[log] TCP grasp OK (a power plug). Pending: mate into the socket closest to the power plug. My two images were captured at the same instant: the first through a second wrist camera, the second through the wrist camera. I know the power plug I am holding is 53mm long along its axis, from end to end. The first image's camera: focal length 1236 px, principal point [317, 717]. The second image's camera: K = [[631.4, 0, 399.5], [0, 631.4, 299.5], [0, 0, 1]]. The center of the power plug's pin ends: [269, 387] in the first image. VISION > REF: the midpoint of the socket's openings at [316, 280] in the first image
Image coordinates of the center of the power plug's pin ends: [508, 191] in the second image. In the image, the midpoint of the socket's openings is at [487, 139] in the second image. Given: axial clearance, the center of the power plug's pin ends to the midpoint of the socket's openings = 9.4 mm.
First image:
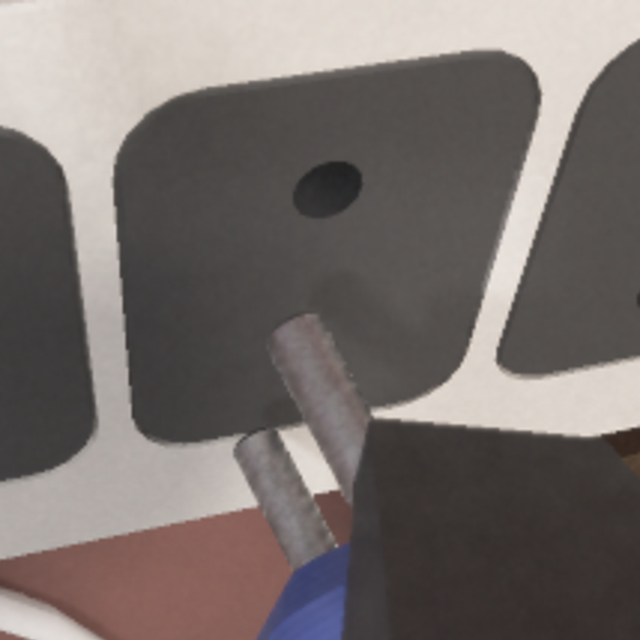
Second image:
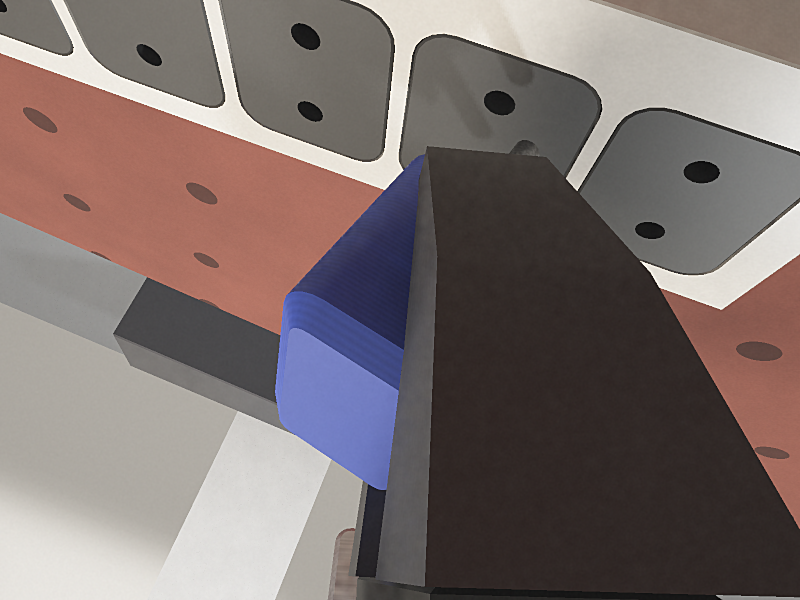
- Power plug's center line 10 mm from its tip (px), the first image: [327, 498]
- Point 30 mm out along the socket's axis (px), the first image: [433, 595]
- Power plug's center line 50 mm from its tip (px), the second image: [354, 402]
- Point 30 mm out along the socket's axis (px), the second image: [435, 275]
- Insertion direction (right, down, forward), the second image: [0.34, -0.85, 0.41]
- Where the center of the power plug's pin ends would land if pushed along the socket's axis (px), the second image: [522, 150]
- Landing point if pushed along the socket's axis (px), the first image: [238, 294]
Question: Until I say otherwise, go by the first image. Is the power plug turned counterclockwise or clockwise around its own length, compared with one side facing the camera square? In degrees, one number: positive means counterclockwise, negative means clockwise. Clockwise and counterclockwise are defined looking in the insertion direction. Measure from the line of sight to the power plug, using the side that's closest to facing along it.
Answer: -20
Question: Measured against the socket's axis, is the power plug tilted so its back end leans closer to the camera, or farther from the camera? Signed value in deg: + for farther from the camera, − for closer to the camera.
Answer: 16
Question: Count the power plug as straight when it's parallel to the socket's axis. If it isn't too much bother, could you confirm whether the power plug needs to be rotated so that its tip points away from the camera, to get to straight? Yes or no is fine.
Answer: Yes
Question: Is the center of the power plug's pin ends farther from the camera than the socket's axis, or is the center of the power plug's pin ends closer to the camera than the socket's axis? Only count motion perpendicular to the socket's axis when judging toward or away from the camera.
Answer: Closer
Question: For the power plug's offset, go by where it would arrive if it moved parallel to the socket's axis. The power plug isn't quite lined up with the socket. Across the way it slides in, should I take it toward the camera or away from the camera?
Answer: away
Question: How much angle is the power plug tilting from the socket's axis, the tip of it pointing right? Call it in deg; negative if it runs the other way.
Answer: -8
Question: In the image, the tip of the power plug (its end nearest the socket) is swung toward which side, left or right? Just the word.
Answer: left
